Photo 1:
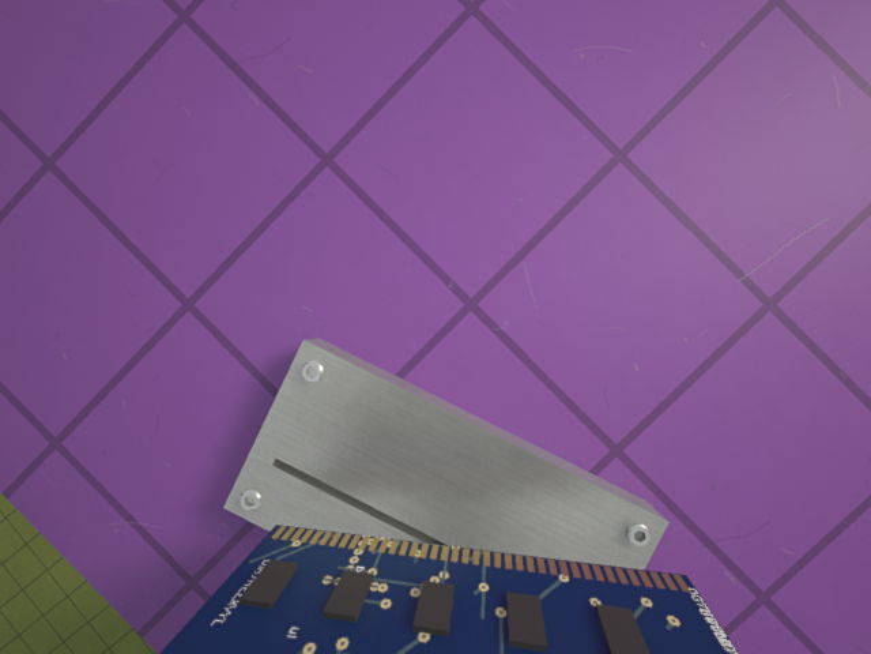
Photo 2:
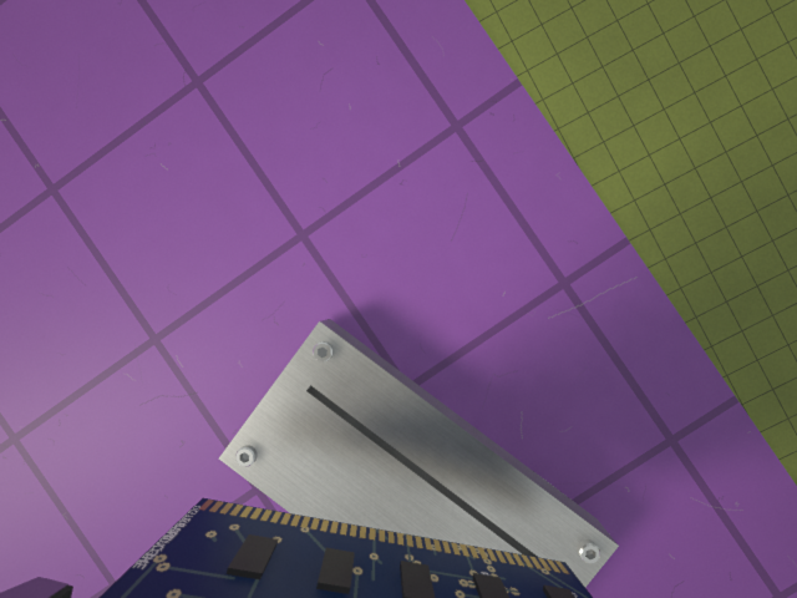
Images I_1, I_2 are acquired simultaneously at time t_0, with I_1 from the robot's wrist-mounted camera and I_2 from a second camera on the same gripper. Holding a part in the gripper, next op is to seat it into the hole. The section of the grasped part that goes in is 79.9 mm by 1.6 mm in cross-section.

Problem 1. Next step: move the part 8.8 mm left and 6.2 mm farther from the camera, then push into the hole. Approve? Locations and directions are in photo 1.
No. Tilt the part's tail end 5 degrees right and 7 degrees closer to the camera, pivoting on its leading end. Roll it 24 degrees clockwise, as seen from its tail end. Then make that move, and slide it straight in.
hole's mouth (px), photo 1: [425, 538]
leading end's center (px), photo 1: [466, 550]
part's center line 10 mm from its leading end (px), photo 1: [461, 595]
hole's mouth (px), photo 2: [433, 482]
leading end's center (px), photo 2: [390, 534]
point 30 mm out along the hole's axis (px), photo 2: [443, 590]
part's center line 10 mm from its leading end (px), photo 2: [391, 569]
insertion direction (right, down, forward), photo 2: [0.03, -0.02, 1.00]
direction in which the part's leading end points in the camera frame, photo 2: [-0.08, 0.07, 0.99]
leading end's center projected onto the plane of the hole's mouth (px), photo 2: [394, 497]
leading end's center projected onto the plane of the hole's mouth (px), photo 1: [464, 515]
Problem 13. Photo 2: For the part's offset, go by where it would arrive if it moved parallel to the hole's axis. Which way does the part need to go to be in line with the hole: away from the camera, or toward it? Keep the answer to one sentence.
It needs to go toward the camera.
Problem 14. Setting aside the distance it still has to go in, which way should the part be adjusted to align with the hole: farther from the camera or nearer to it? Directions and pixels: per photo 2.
Nearer
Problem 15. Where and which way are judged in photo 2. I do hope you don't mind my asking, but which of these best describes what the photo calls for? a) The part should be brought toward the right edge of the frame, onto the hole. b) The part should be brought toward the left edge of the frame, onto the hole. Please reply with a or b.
a
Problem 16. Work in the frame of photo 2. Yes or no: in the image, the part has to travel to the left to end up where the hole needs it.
No
